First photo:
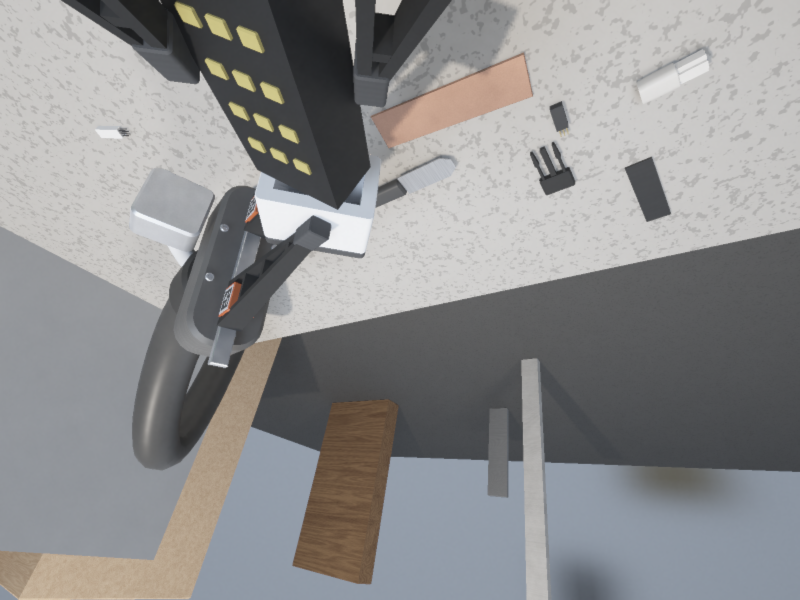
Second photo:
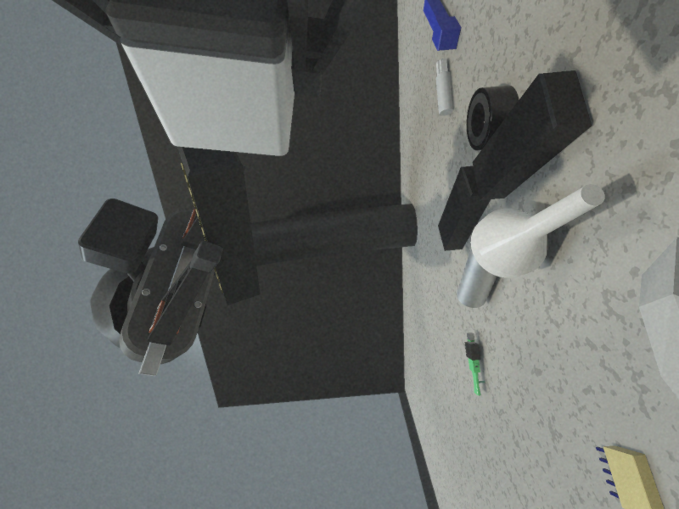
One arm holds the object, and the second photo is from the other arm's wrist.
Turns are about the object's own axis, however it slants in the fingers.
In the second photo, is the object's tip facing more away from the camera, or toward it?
Toward

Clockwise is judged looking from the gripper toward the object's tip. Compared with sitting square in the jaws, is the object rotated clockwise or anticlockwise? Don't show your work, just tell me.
Clockwise

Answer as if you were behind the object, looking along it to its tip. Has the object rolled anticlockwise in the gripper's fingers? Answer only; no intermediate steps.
No
